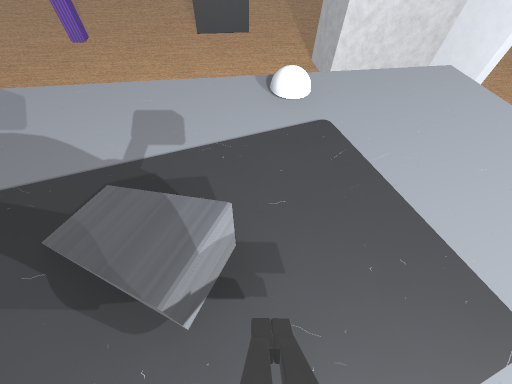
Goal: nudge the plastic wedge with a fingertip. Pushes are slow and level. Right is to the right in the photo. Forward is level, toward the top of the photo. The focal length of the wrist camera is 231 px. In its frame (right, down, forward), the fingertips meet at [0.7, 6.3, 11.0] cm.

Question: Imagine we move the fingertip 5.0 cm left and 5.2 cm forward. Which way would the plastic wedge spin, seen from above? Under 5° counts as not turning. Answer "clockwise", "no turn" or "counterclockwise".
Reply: counterclockwise

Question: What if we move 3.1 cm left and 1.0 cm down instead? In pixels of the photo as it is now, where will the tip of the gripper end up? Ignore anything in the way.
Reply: [208, 327]
